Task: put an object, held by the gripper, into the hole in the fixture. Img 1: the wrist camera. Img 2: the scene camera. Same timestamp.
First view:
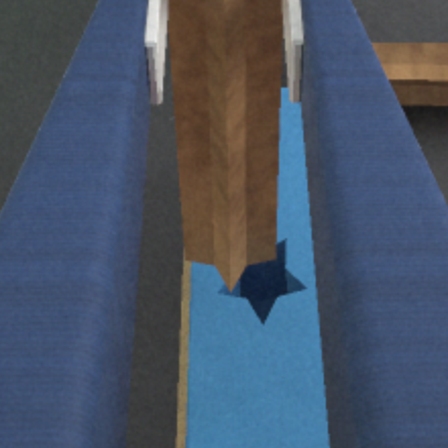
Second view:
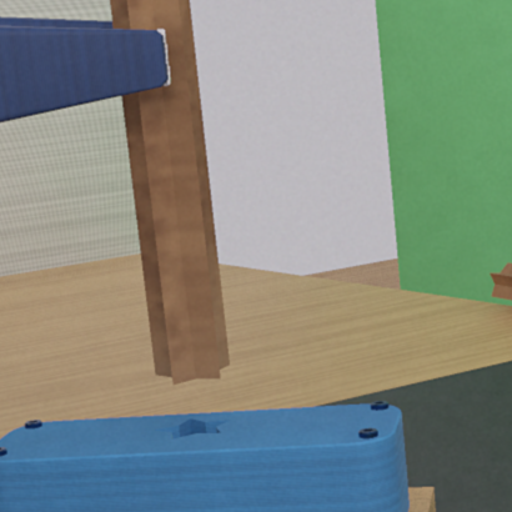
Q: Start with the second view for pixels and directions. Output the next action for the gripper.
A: Tilt the object's top 4° away from the camera, pivoting on its tip. Shift the object 1.5 mm left and 5.3 mm toward the camera. Then slide it straight in.
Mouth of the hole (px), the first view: (261, 276)
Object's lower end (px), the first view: (230, 245)
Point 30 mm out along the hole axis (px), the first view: (251, 192)
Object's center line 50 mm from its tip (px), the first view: (226, 79)
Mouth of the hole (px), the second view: (193, 428)
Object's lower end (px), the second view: (193, 373)
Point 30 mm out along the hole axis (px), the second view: (179, 303)
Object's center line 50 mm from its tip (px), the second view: (170, 167)
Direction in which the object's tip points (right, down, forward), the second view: [0.10, 0.97, 0.21]
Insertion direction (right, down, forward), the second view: [0.10, 0.98, 0.14]
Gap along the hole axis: 12.1 mm
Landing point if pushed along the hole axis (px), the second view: (199, 422)
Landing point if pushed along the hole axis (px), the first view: (235, 277)
